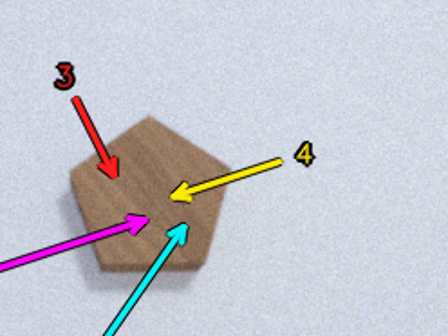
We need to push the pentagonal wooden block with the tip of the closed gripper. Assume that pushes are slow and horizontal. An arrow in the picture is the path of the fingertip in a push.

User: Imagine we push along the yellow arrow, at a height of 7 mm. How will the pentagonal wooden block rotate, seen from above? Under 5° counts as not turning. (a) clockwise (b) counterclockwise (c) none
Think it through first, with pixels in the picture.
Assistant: The push goes from (279, 161) to (173, 196).
In the picture, it goes mostly left.
The center of mass is at (149, 201).
The push's line passes through the center of mass.
Pushing left, through the center of mass, slides it with almost no turn.
Answer: c
